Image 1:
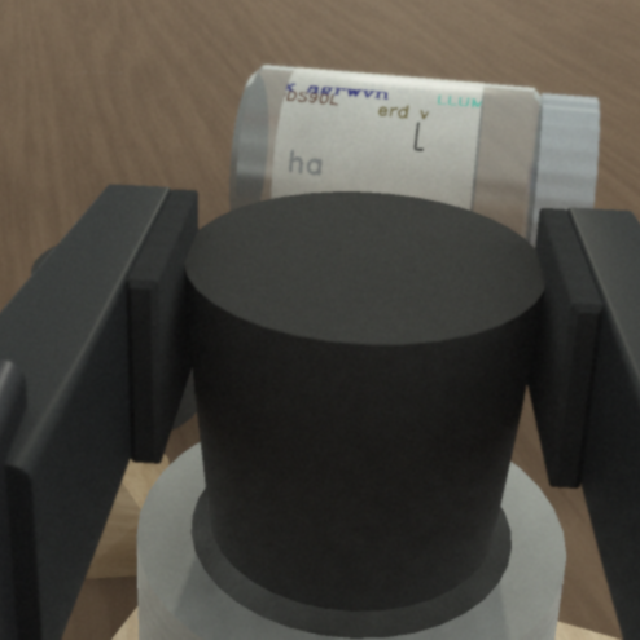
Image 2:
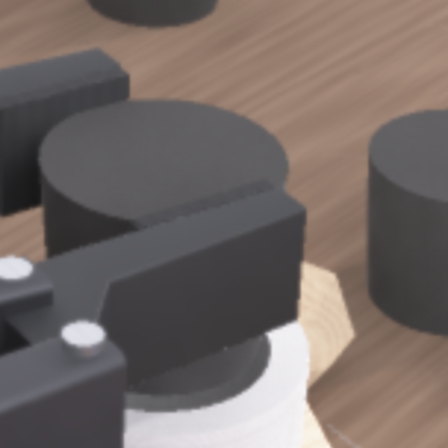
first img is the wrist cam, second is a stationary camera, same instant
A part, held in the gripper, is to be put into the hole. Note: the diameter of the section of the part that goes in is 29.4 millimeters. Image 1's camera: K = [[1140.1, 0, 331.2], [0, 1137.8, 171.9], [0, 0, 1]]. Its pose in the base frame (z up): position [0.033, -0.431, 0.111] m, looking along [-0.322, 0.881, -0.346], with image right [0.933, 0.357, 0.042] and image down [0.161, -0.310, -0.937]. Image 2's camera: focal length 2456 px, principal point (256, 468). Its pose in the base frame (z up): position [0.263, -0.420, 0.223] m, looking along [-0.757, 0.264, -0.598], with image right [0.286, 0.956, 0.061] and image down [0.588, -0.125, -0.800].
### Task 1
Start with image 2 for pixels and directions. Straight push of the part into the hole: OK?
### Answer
Yes. It's lined up and straight, so slide it straight in.
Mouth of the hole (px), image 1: (351, 522)
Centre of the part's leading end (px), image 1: (352, 511)
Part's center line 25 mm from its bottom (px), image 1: (364, 271)
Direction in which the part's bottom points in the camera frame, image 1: [-0.04, 0.94, 0.35]
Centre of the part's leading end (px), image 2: (157, 336)
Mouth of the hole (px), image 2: (156, 344)
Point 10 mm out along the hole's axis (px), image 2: (159, 280)
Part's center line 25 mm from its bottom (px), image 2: (163, 168)
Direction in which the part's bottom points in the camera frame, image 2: [-0.06, 0.80, 0.59]
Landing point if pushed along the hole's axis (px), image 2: (156, 344)
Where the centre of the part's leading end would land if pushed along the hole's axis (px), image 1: (351, 522)
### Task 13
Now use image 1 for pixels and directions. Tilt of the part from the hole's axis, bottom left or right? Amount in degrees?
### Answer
0°
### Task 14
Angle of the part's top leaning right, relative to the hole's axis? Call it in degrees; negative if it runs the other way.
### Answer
0
